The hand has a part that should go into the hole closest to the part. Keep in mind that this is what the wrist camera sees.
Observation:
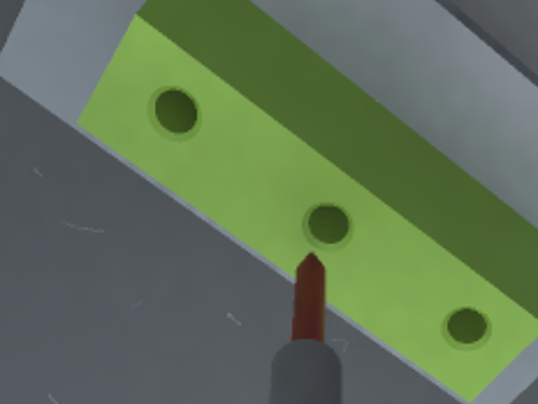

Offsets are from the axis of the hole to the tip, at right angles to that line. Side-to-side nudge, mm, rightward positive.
1 mm

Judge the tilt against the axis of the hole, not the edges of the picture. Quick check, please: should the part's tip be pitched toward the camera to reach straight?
Yes

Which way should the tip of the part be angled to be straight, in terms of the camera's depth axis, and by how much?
Toward the camera, 5°

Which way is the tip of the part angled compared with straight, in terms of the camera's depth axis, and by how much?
Away from the camera, 5°

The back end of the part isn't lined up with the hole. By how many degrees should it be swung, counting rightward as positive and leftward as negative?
-7°

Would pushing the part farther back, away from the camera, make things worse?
Yes
